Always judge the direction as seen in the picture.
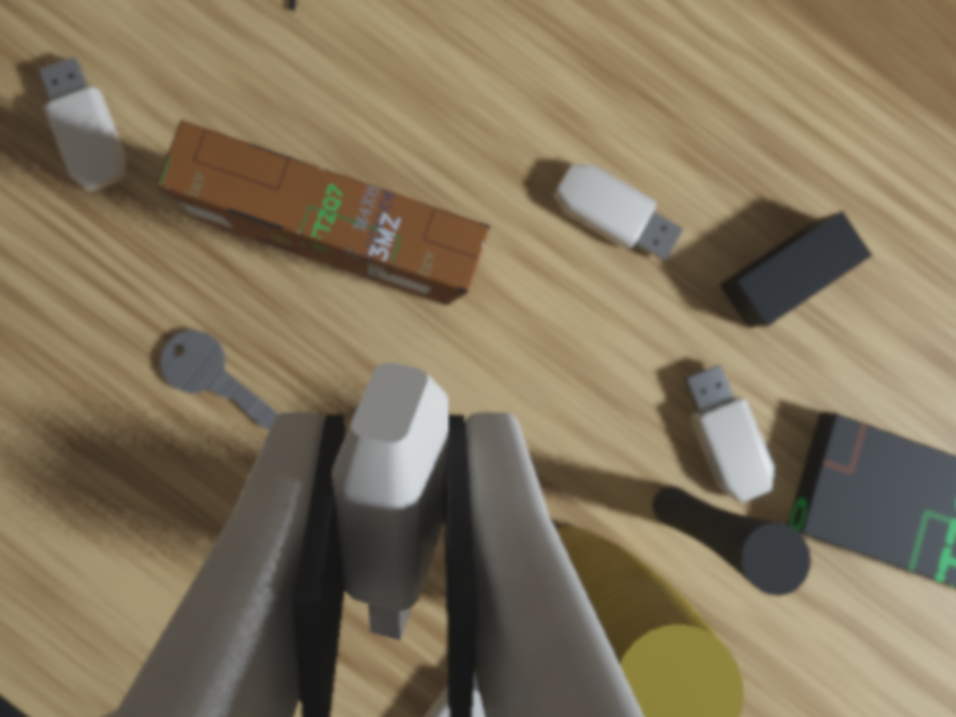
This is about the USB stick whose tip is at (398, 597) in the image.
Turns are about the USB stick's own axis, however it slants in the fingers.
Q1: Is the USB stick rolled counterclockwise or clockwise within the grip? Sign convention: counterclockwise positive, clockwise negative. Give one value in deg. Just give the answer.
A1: -16
